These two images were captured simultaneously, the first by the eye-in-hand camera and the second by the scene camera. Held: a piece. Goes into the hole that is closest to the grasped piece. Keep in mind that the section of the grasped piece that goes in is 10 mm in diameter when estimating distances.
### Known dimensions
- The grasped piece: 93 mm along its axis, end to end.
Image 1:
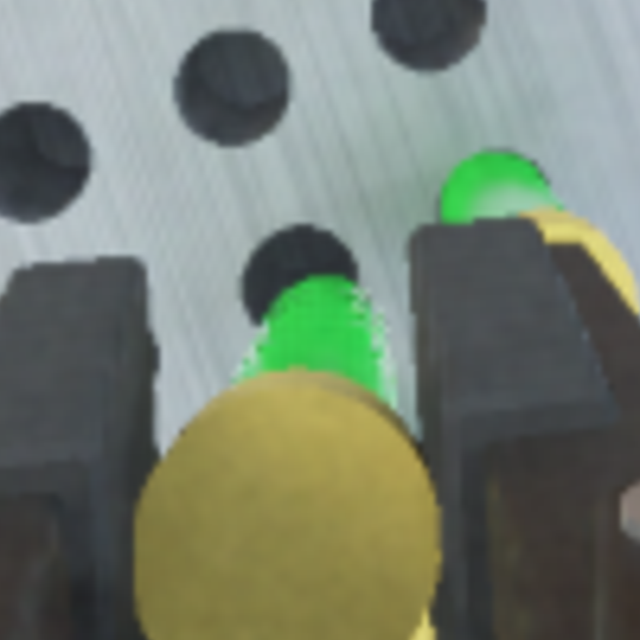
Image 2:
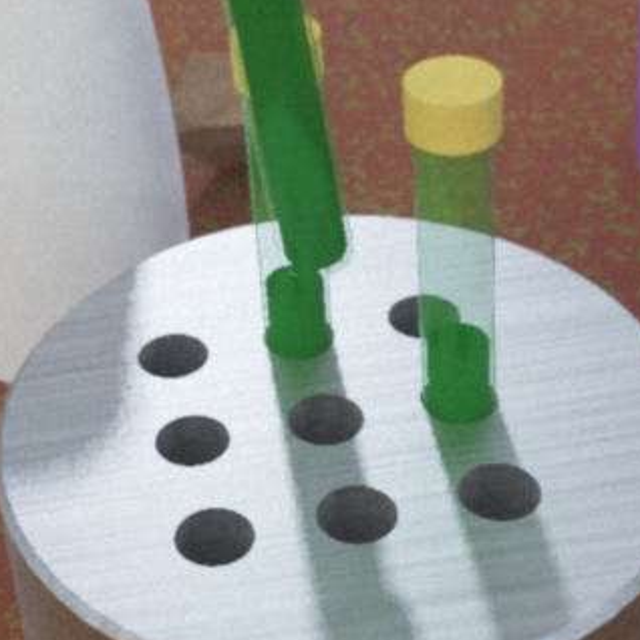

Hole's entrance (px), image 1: [300, 285]
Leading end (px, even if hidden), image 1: [324, 342]
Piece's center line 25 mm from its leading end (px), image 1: [318, 374]
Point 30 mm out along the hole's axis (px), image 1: [296, 351]
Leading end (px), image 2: [317, 257]
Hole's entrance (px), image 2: [325, 419]
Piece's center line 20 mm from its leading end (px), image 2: [292, 133]
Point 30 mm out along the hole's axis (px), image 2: [313, 245]
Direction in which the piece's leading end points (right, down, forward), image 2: [0.23, 0.85, 0.48]
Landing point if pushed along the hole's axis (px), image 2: [328, 409]
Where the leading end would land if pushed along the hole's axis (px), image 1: [324, 285]

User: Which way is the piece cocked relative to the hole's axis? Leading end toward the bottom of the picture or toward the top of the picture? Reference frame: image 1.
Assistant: Down

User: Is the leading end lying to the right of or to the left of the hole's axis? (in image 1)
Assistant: Right

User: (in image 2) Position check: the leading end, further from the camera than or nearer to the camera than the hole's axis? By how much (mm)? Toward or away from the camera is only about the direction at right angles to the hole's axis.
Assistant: 2.1 mm further
